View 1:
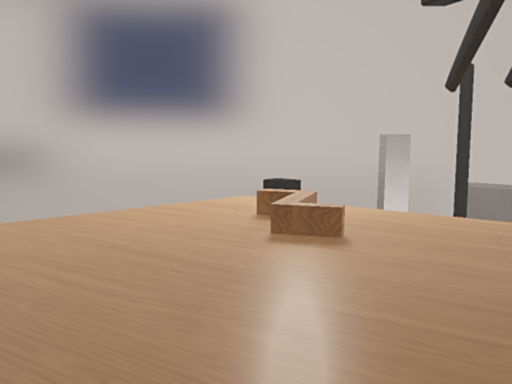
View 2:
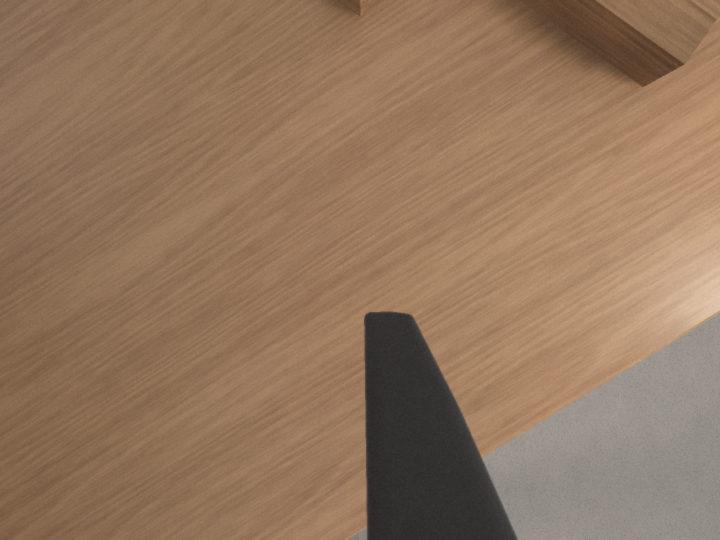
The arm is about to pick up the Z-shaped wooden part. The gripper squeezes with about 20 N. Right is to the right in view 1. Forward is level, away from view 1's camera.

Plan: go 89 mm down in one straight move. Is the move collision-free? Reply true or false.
true
